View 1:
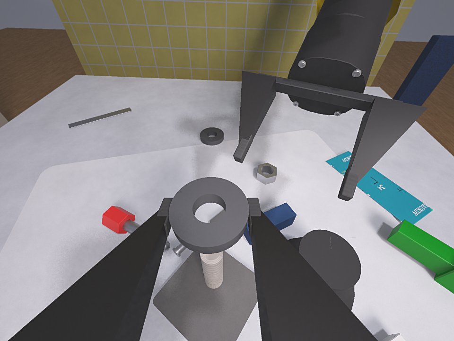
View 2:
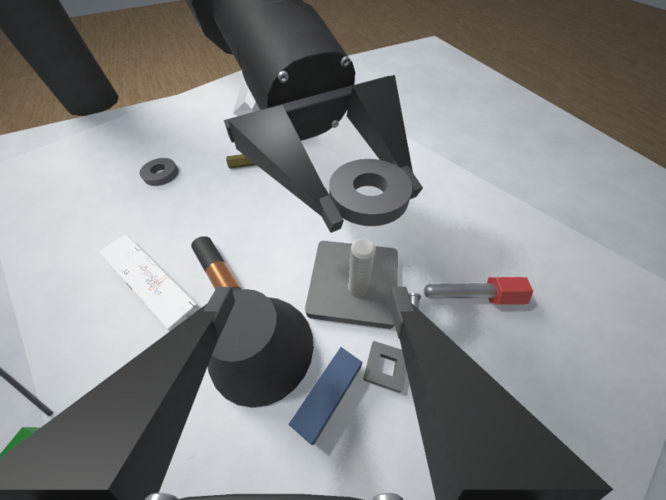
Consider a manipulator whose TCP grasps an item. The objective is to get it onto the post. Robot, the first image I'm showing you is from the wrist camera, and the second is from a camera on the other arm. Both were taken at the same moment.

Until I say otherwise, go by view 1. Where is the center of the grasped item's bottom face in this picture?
(210, 216)
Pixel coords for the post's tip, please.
(211, 251)
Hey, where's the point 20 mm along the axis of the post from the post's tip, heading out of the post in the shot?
(210, 237)
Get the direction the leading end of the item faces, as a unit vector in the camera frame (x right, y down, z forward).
[0.00, 0.67, 0.74]
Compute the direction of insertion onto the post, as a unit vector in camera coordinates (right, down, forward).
[-0.02, 0.69, 0.72]
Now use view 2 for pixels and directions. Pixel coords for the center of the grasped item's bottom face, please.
(368, 197)
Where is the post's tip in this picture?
(363, 246)
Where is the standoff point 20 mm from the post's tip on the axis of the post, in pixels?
(366, 227)
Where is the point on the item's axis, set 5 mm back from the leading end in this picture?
(369, 189)
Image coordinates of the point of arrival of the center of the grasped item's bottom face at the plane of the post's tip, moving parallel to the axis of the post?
(362, 247)
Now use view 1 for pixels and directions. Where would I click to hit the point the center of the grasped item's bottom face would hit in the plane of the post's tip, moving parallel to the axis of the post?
(212, 251)
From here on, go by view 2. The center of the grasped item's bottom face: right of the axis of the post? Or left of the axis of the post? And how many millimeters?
0.7 mm left
